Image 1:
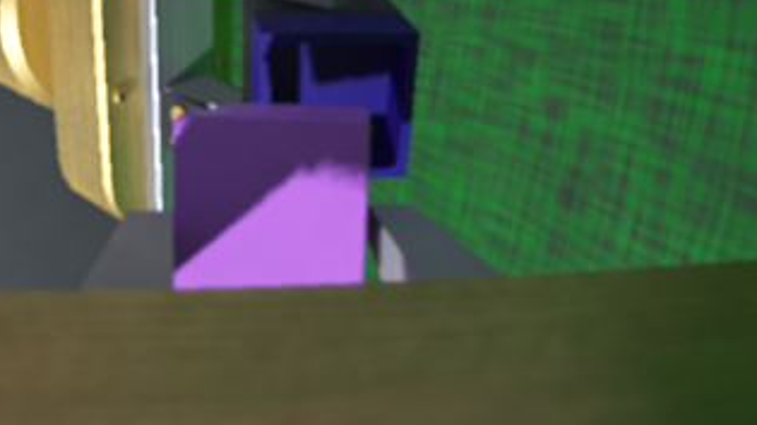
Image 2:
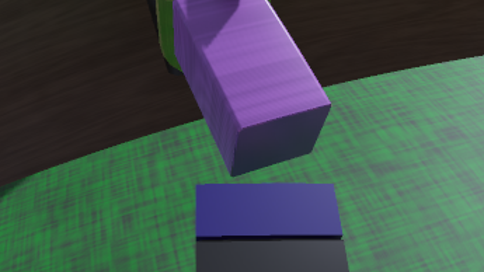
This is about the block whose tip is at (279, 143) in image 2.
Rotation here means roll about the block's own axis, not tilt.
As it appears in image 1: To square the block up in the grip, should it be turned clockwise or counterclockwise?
Counterclockwise
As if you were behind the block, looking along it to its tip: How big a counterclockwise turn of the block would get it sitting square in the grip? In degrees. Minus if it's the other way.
2
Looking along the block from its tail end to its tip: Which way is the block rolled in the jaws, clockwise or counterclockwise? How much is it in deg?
2 deg clockwise
